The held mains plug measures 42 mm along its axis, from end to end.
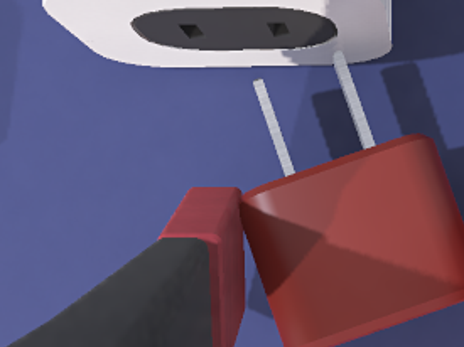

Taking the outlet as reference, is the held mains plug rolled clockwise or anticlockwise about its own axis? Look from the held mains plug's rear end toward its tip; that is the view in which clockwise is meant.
Clockwise
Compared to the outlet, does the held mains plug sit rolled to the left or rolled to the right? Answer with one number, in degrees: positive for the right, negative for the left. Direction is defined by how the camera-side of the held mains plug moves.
4.3
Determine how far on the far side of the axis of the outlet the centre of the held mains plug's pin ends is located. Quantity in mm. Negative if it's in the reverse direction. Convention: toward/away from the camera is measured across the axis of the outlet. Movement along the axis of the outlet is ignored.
9
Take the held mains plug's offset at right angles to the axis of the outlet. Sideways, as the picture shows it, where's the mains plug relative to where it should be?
Too far right
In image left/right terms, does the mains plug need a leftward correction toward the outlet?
Yes
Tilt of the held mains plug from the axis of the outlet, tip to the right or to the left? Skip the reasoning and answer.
Left
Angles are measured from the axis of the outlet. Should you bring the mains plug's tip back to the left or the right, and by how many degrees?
The right, 19.1°
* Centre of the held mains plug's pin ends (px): (297, 69)
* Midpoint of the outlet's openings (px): (235, 30)
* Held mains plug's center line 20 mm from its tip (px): (340, 192)
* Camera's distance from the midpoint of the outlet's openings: 17.3 cm
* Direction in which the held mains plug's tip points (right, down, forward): [-0.33, -0.94, 0.07]
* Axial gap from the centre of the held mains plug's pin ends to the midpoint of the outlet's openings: 3 mm
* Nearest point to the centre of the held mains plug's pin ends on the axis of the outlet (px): (235, 54)
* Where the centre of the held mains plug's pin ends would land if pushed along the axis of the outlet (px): (298, 47)
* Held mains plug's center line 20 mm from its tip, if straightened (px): (297, 199)
